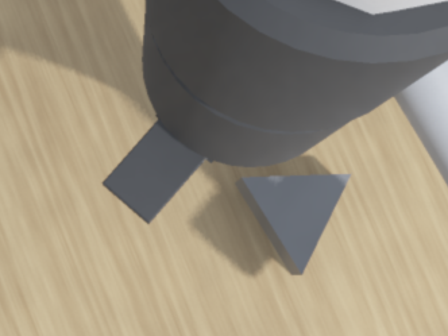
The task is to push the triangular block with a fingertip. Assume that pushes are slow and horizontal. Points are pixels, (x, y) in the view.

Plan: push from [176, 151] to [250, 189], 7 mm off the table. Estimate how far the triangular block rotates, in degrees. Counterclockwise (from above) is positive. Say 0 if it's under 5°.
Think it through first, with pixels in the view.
In the view, it goes mostly right.
The center of mass is at [292, 210].
The push's line passes through the center of mass.
Pushing right, through the center of mass, slides it with almost no turn.
Answer: 0
